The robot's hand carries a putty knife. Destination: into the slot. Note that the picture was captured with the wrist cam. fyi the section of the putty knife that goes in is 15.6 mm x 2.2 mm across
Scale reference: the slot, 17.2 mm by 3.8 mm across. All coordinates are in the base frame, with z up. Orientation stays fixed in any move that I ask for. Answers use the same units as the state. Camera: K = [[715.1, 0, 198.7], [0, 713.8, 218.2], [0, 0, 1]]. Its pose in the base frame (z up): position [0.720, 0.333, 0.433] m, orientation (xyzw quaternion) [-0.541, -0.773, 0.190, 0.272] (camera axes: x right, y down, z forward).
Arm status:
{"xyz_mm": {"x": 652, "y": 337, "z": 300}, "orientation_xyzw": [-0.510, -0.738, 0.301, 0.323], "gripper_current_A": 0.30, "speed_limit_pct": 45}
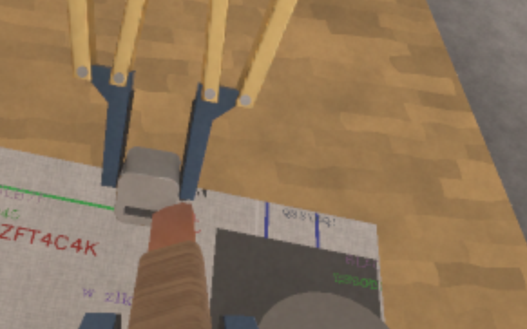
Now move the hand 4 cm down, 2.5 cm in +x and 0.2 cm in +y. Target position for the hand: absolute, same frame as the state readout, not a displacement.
{"x": 677, "y": 339, "z": 260}
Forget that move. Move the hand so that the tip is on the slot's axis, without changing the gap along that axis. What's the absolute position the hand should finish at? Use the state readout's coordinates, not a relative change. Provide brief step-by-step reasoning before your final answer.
Now at {"x": 652, "y": 337, "z": 300}
Move by {"x": 8, "y": -9, "z": -11}
x: 652 + 8 = 660
y: 337 - 9 = 328
z: 300 - 11 = 289
=> {"x": 660, "y": 328, "z": 289}
